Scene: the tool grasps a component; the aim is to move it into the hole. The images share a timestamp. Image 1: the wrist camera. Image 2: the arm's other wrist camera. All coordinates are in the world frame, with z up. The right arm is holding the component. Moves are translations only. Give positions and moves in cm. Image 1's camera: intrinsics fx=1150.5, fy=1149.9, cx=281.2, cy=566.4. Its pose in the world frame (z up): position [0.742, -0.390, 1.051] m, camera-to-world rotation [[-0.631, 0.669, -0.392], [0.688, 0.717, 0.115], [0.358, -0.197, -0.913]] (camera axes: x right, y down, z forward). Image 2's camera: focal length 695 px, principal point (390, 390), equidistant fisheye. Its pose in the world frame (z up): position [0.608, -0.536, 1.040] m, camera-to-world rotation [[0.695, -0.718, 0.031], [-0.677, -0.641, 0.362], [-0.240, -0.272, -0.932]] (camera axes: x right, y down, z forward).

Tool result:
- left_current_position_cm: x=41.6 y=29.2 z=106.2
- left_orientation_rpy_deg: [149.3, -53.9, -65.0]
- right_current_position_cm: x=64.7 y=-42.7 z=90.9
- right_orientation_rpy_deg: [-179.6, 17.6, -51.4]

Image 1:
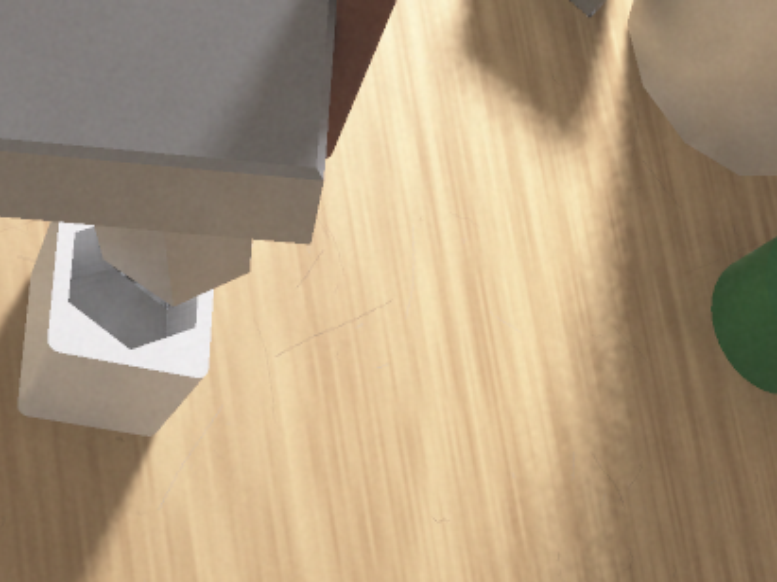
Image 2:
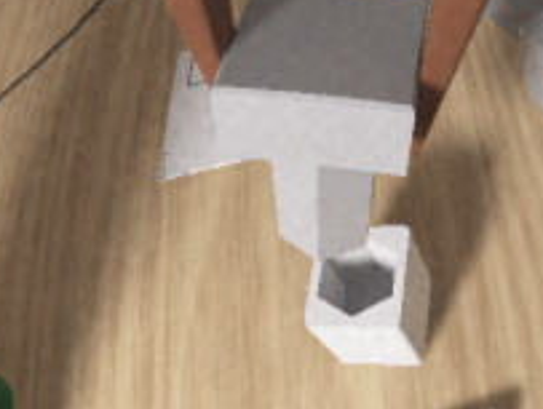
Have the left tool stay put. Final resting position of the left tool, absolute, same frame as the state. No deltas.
x=41.6 y=29.2 z=106.2
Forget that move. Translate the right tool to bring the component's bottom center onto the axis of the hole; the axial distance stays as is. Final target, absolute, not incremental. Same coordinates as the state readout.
x=64.5 y=-43.0 z=90.9
